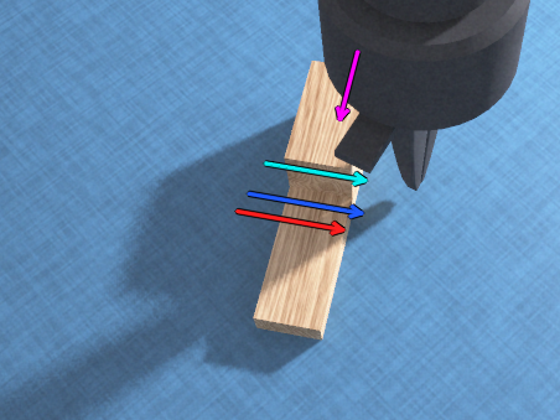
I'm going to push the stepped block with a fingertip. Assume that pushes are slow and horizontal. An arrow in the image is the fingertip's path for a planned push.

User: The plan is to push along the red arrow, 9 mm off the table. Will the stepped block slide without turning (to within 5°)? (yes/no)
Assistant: no
